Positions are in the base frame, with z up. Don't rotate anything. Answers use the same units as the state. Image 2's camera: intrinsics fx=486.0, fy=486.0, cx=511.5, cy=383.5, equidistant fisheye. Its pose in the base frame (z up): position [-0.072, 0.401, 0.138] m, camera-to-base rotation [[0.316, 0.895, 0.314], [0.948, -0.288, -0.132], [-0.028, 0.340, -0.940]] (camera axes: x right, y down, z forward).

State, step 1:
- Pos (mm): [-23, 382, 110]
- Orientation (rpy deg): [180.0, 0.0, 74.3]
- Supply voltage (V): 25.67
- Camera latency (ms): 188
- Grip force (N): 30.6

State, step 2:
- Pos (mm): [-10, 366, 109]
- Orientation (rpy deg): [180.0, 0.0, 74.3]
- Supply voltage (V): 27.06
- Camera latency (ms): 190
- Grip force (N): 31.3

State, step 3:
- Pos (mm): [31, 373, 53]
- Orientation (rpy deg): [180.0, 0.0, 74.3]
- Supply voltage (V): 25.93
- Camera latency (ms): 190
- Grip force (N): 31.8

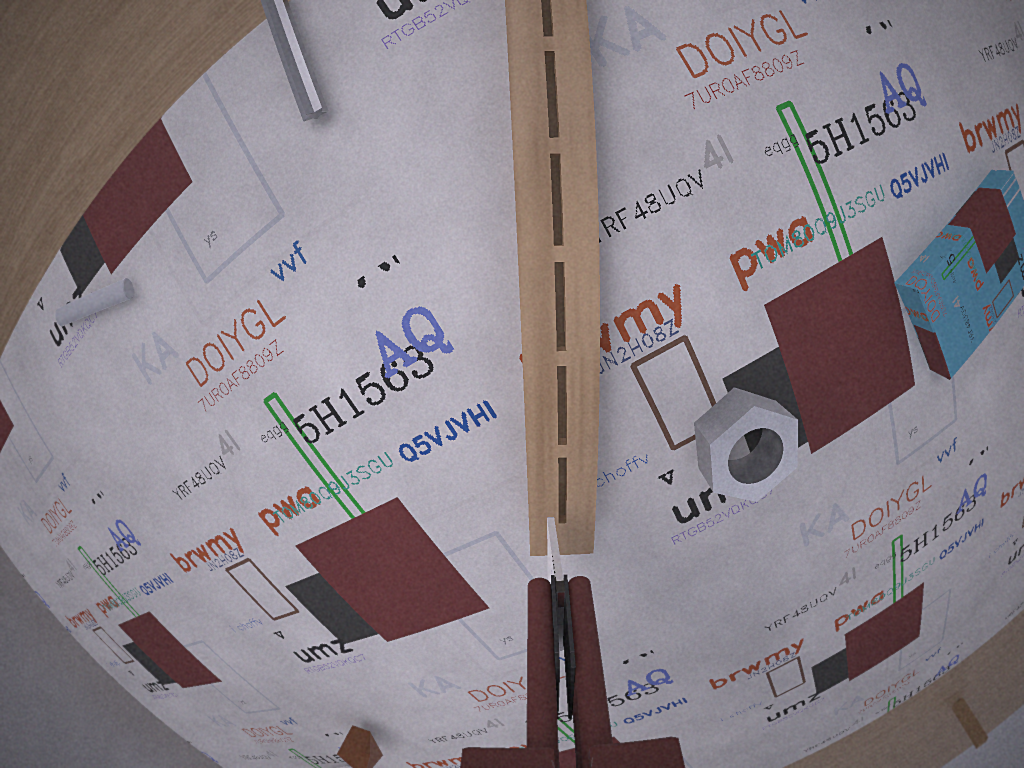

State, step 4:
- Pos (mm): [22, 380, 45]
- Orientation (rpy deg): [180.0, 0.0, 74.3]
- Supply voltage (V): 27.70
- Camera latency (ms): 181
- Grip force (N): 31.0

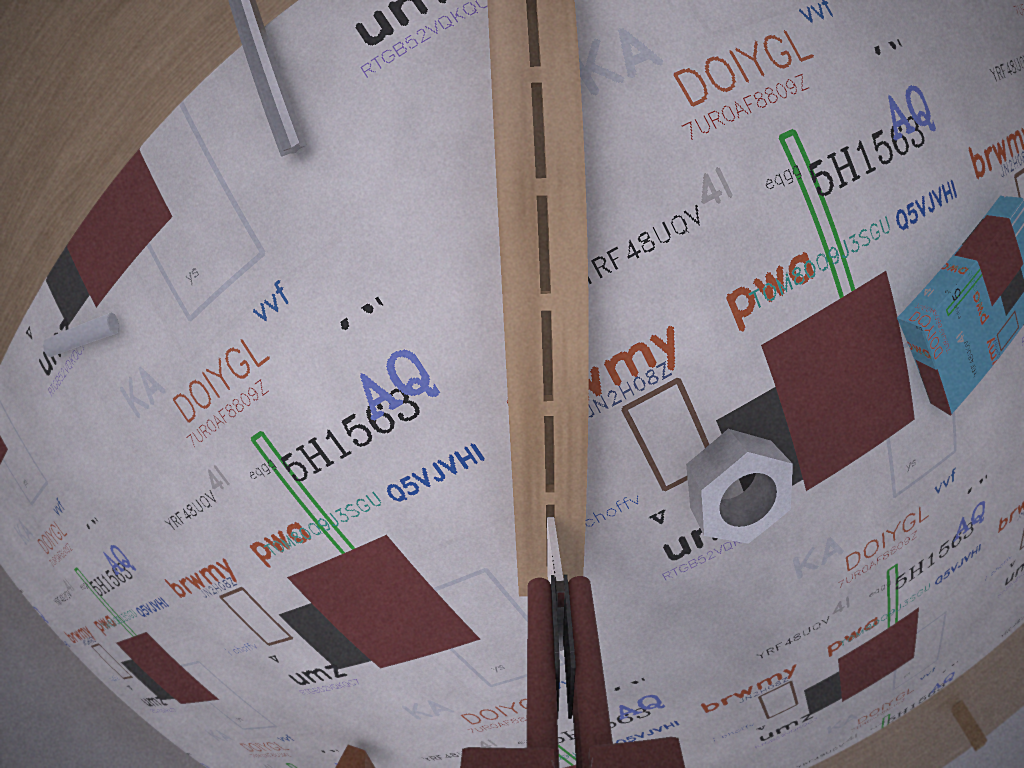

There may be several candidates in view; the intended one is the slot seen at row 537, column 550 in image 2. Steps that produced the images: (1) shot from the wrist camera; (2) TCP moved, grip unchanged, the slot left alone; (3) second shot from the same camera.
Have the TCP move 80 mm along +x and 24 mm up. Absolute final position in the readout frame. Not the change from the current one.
[102, 380, 69]
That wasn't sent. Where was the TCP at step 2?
[-10, 366, 109]
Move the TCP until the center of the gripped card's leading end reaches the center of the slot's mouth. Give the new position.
[19, 381, 43]
